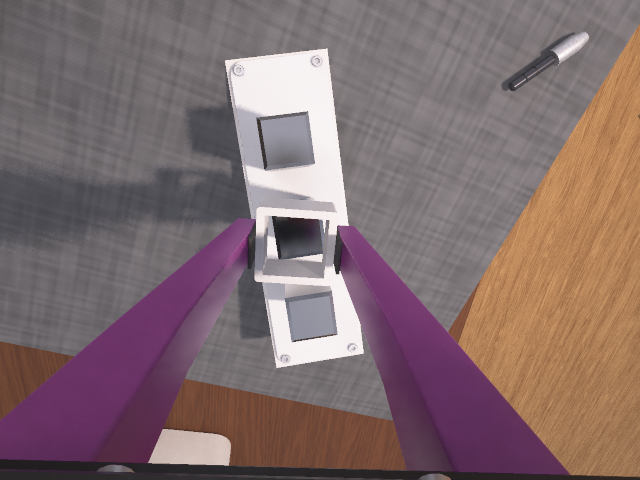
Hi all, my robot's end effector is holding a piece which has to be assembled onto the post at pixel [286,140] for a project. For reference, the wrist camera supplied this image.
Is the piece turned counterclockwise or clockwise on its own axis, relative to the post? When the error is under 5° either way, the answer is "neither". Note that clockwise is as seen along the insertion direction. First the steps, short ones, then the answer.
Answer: Across its leading end, its midline runs from (260, 231) to (331, 236)
Matched to the post, that would run from (261, 238) to (331, 229)
So it's rolled about 12° clockwise
Answer: clockwise
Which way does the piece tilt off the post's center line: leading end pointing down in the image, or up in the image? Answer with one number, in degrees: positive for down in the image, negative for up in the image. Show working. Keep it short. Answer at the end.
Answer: Leading end at (296, 234)
10 mm back along its center line: (295, 241)
If it were straight, that would be at (296, 238)
The difference has a component of 3.5 px down in the image
At about 2.3 px/mm, that's 3.5 / 2.3 = 1.5 mm
Its tail end leans asin(1.5 / 10) = 9° that way, so its leading end points up in the image
Answer: -9
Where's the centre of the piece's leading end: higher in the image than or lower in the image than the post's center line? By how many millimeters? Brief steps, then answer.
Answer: Leading end at (296, 234), post at (286, 140)
Gap along the axis ≈ 5.2 mm
Pushed straight on, it lands at (296, 232)
Its miss has a component of 91.7 px down in the image
Scale that way ≈ 2.21 px/mm
Offset = 91.7 / 2.21 = 41.5 mm
Answer: 41.5 mm lower
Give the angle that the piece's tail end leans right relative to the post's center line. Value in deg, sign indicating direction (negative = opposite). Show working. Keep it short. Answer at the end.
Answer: Leading end at (296, 234)
10 mm back along its center line: (295, 241)
If it were straight, that would be at (296, 238)
The difference has a component of 1.0 px left
At about 2.34 px/mm, that's 1.0 / 2.34 = 0.4 mm
Its tail end leans asin(0.4 / 10) = 2° that way, so its leading end points right
Answer: -2
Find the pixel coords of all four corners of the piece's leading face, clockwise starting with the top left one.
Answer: (261, 196), (335, 202), (328, 269), (259, 264)
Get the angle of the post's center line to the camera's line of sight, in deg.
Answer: 5
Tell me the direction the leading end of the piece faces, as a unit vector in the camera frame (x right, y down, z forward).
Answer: [-0.04, -0.32, 0.95]
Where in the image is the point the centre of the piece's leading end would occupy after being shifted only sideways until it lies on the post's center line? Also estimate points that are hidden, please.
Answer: (286, 139)
